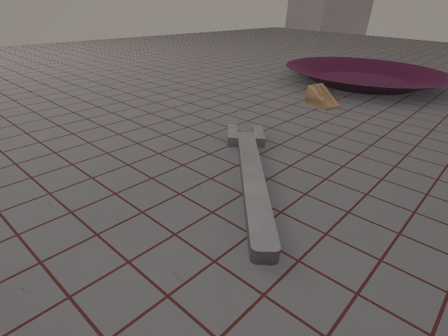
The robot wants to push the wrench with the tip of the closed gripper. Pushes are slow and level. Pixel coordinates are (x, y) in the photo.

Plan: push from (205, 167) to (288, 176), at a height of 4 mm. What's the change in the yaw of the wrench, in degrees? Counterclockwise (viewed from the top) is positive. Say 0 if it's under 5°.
26
